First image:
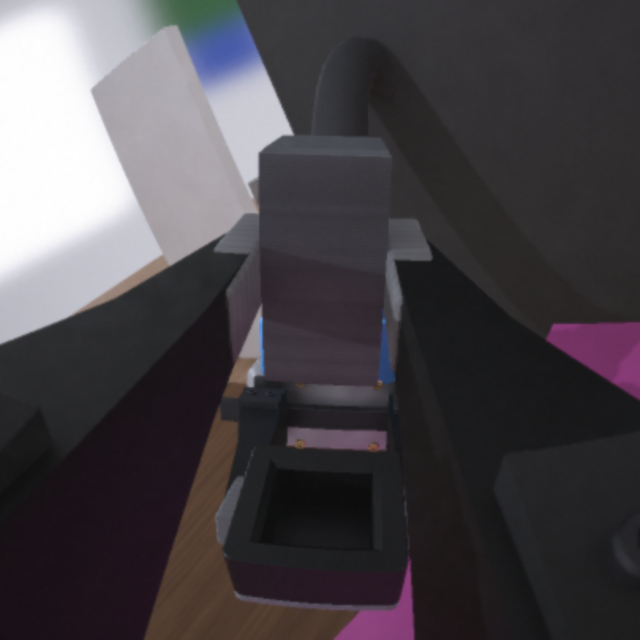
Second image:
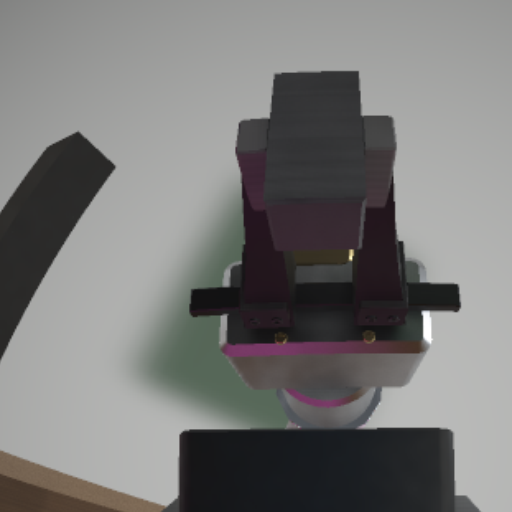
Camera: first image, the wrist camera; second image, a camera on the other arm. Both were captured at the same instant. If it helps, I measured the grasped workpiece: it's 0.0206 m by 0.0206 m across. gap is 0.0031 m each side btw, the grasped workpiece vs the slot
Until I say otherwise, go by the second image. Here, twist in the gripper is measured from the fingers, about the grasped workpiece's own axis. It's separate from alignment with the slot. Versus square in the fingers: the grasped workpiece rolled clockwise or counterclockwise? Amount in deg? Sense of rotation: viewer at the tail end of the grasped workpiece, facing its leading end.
0°

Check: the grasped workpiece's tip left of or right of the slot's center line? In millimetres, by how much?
1 mm left

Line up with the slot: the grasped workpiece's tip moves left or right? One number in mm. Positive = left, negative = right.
-1
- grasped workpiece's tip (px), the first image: [324, 357]
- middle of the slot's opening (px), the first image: [320, 502]
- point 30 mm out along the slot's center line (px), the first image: [319, 420]
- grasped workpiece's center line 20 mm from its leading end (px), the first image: [326, 268]
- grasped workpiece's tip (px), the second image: [316, 228]
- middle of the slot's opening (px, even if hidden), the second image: [320, 445]
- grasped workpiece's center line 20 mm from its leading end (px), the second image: [316, 160]
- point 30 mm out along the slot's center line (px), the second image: [321, 299]
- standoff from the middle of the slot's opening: 47 mm
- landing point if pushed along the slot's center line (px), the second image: [313, 445]
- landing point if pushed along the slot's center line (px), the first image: [325, 501]

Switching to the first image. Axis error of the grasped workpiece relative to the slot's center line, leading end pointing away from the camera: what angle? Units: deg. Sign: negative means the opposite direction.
+1
